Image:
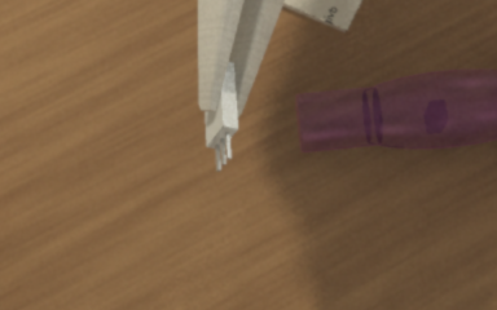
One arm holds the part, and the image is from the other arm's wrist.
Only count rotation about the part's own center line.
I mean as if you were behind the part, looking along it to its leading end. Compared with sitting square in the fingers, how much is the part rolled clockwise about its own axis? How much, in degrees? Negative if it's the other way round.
+14
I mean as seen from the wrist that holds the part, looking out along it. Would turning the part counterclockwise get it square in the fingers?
Yes
